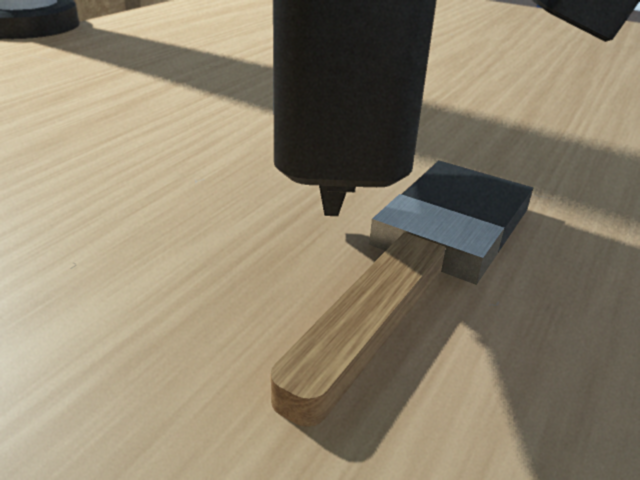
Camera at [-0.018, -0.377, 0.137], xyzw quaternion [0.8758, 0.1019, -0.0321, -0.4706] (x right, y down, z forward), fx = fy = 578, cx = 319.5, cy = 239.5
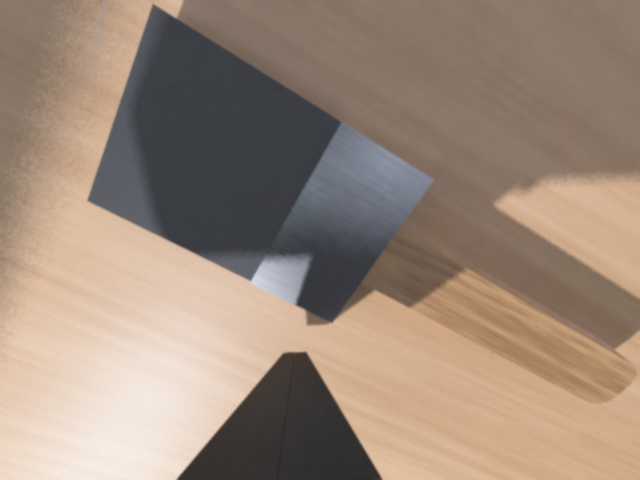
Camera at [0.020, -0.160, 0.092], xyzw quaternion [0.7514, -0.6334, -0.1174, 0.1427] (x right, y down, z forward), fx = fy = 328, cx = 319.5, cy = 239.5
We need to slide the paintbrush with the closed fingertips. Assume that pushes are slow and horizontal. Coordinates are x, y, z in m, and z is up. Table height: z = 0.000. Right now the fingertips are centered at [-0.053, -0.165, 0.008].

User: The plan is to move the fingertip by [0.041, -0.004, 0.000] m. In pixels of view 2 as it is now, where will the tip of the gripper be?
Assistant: [332, 241]

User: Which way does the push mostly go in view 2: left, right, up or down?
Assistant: up

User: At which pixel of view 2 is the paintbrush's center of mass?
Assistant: [361, 240]

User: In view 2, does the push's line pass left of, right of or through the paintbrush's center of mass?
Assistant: Left of it

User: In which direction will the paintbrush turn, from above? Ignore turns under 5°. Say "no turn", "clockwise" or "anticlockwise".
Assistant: clockwise
